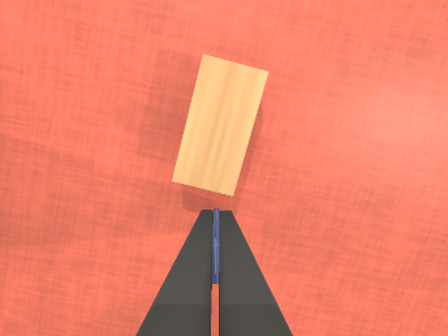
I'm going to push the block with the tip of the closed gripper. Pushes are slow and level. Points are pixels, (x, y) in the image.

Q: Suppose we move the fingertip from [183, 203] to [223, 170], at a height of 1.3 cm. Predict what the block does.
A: It slides, and turns counterclockwise by about 20° (seen from above).
